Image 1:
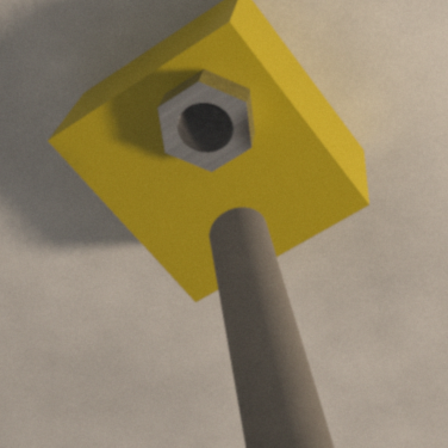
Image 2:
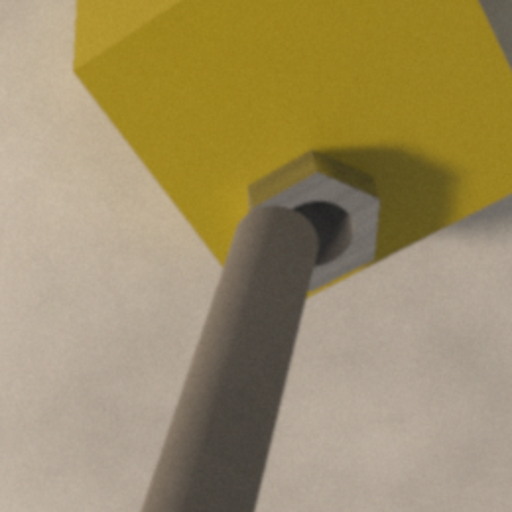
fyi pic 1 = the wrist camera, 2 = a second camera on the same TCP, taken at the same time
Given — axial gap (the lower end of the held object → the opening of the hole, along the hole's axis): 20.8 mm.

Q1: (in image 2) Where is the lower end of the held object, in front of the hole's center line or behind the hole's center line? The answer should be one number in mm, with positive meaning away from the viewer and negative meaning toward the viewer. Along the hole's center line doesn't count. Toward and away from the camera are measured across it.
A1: -15.1
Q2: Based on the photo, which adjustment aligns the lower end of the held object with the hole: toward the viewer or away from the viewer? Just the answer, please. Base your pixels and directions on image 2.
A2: away
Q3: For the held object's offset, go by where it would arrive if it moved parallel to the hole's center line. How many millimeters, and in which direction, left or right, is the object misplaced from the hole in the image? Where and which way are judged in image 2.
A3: 5.9 mm, left
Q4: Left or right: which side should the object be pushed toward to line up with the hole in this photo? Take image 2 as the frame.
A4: right
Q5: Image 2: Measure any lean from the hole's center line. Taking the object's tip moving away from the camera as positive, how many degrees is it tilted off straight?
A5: 5°
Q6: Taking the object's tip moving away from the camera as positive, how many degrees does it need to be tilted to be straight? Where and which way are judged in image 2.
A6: -5°
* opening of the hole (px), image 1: [205, 127]
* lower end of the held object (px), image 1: [238, 232]
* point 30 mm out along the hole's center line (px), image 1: [179, 205]
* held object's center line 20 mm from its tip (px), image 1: [254, 299]
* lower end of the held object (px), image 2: [276, 242]
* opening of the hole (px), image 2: [314, 234]
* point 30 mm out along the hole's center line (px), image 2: [340, 352]
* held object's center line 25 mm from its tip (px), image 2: [245, 350]
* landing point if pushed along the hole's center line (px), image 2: [262, 165]
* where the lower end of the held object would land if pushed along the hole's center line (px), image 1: [248, 176]
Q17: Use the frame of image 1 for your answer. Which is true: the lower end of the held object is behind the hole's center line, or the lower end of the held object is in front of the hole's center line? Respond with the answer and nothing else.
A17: behind
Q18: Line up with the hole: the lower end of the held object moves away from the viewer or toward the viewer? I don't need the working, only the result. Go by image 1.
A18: toward
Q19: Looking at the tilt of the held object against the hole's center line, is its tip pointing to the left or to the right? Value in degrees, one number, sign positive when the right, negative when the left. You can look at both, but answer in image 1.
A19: -15
